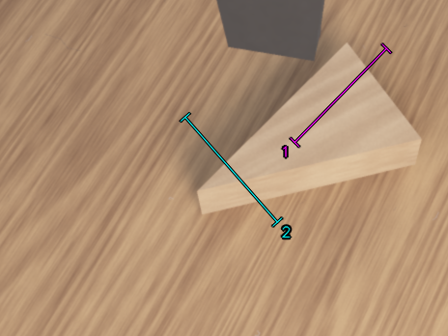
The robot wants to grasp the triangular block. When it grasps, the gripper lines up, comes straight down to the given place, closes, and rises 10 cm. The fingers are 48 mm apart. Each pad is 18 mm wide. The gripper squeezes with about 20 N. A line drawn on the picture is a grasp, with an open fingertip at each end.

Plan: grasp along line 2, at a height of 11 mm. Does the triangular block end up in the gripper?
Yes
